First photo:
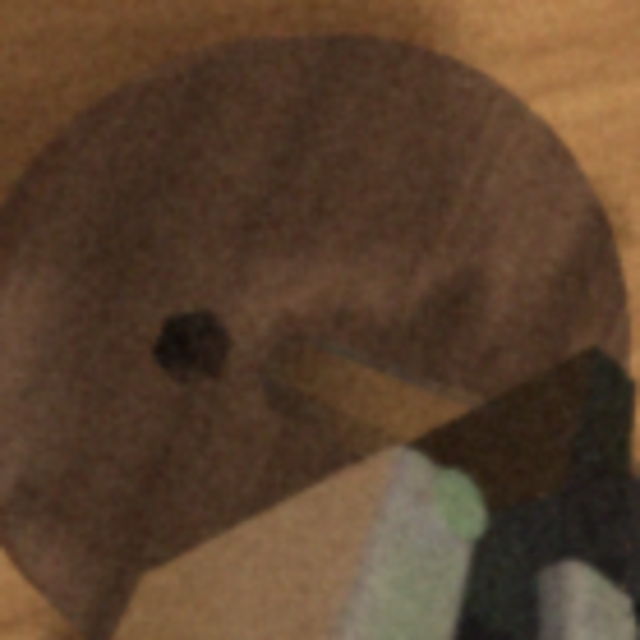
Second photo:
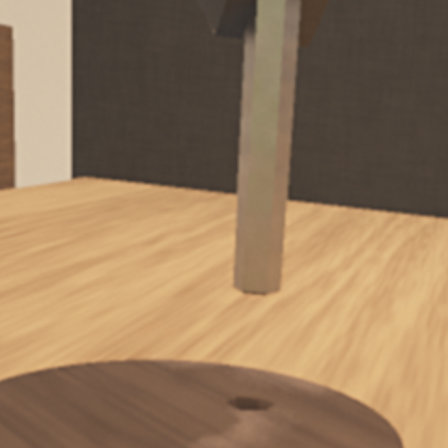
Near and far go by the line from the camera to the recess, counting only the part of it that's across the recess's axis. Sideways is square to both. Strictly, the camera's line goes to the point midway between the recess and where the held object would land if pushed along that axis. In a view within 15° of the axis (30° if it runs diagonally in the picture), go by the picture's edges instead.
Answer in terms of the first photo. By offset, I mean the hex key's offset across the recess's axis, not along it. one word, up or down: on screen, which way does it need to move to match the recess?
down
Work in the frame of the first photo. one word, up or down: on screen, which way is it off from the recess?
up
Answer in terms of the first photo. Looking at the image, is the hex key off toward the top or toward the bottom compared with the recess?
It's off toward the top of the image.
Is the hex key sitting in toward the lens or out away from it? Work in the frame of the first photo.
out
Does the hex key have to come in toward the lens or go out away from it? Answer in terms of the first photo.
in
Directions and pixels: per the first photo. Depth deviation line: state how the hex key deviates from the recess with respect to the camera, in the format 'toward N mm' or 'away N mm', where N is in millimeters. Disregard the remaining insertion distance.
away 1.9 mm
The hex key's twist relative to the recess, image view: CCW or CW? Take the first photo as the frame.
CW
